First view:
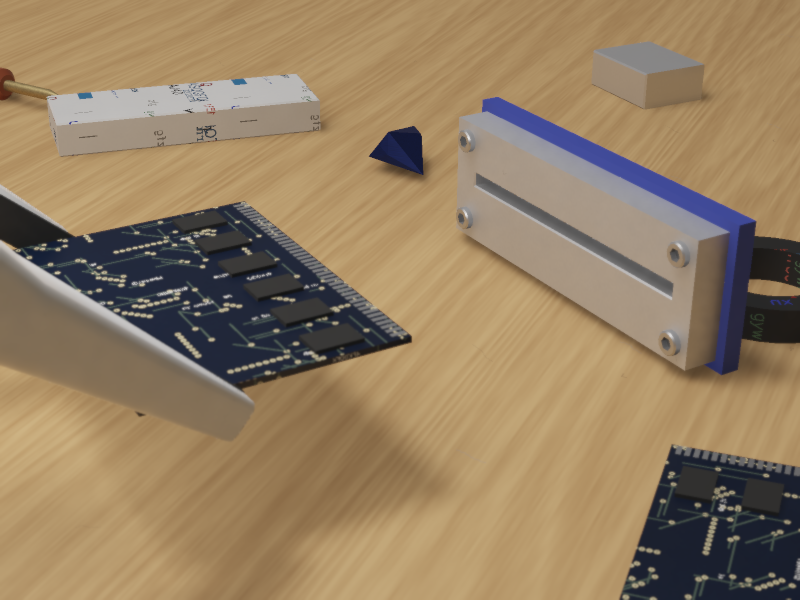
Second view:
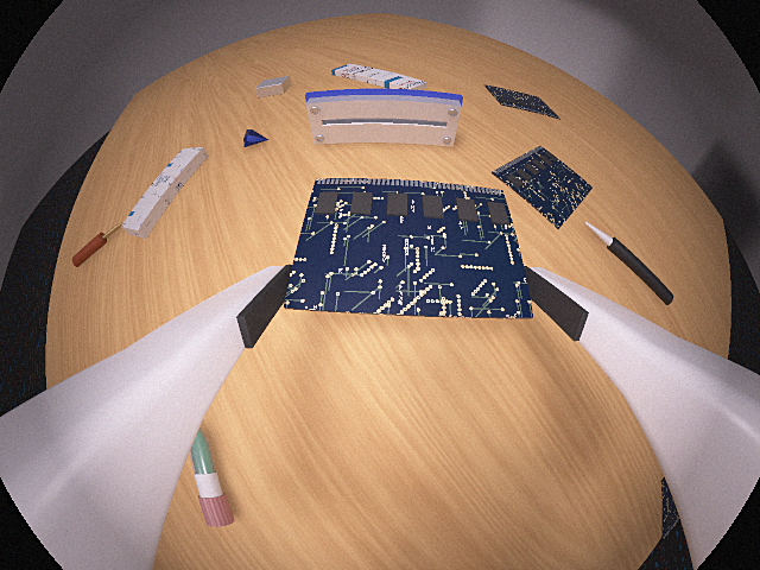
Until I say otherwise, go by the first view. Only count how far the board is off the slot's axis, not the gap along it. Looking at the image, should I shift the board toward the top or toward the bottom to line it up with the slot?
Shift it toward the bottom of the image.
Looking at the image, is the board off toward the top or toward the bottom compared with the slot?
It's off toward the top of the image.
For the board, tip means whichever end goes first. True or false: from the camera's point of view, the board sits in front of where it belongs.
True
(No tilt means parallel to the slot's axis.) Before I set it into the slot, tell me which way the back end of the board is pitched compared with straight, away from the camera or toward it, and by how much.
Away from the camera by 1.6°
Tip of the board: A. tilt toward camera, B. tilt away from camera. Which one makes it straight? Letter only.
B
